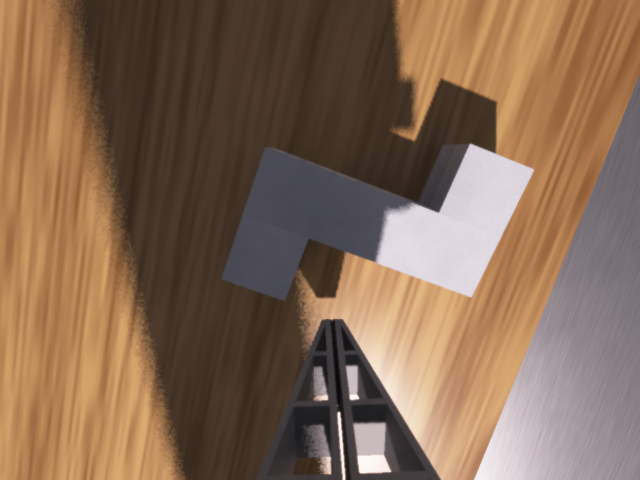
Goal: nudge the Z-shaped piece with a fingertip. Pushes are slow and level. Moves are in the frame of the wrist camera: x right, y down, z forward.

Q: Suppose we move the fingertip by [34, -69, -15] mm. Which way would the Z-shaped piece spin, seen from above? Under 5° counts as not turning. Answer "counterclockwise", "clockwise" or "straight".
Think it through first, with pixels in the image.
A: The push goes from [332, 335] to [430, 152].
In the image, it goes mostly up.
The center of mass is at [367, 218].
The push's line passes right of the center of mass.
Pushing up, right of the center of mass, turns it counterclockwise.
Answer: counterclockwise

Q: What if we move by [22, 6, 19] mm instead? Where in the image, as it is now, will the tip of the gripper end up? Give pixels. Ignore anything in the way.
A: [380, 339]
